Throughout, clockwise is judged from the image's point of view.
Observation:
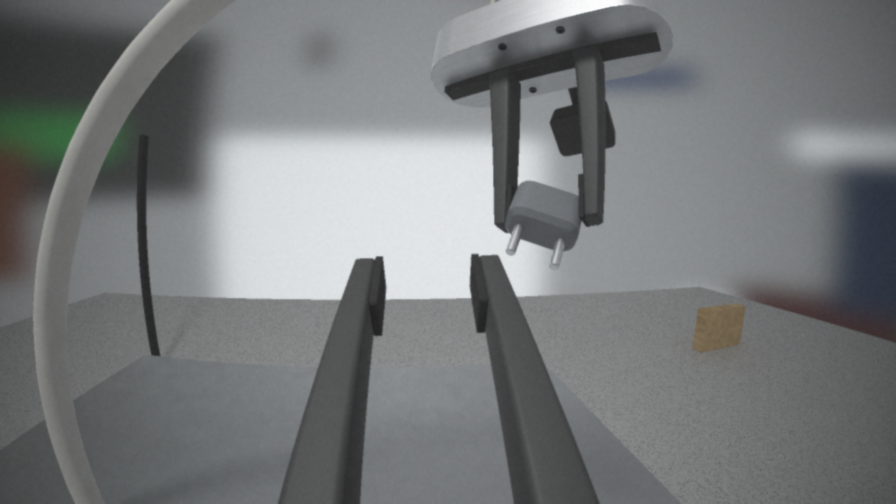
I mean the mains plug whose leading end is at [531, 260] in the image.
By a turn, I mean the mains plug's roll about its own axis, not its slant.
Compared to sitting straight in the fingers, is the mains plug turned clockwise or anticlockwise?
clockwise
